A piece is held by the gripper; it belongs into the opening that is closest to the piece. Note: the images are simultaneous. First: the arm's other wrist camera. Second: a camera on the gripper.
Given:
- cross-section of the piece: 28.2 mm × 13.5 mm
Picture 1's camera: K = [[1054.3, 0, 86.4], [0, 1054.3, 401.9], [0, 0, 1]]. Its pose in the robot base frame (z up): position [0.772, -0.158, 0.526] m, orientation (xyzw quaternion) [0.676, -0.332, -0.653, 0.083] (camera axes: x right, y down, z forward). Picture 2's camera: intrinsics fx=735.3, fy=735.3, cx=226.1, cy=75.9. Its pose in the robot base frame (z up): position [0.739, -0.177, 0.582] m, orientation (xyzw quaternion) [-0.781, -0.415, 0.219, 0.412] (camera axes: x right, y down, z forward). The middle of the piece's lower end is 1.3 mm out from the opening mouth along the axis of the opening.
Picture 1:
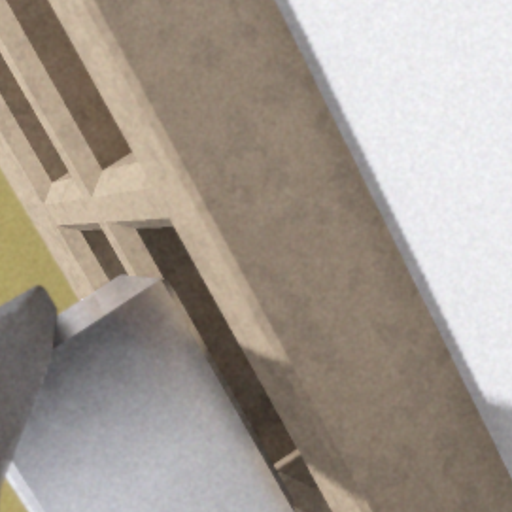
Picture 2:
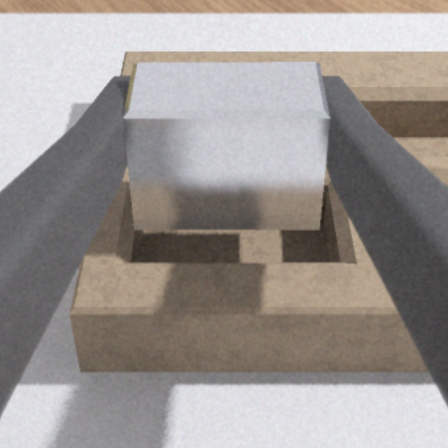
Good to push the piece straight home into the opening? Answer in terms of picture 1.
Yes. It's lined up and straight, so slide it straight in.
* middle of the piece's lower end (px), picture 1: (211, 386)
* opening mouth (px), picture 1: (219, 370)
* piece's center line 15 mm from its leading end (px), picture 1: (94, 465)
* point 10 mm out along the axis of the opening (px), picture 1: (140, 422)
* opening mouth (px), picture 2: (235, 212)
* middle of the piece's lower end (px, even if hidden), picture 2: (226, 202)
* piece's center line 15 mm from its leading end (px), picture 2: (226, 129)
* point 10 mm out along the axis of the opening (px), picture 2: (235, 165)
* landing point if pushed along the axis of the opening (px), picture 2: (226, 208)
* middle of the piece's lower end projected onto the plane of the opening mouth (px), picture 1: (222, 379)
